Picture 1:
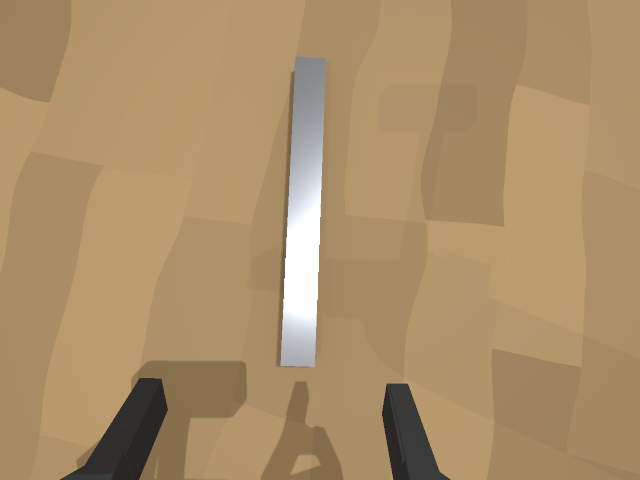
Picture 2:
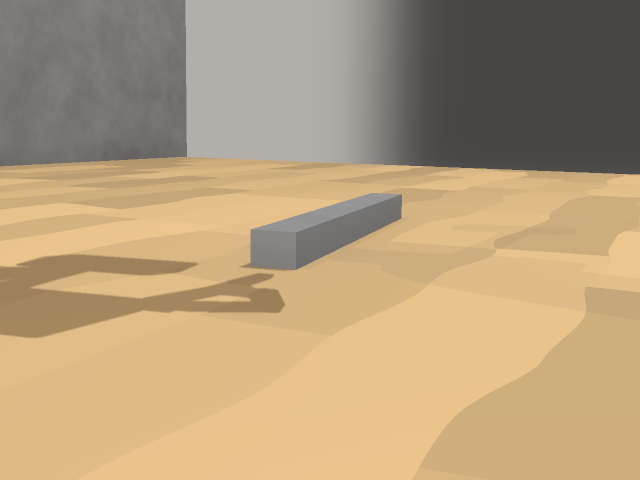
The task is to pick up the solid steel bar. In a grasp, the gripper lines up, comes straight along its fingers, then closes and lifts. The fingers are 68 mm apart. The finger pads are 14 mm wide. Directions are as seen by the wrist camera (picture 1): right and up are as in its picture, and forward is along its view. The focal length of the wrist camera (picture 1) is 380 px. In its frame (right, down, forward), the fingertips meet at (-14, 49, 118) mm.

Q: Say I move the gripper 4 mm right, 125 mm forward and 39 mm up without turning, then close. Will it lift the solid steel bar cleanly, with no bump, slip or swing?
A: Yes
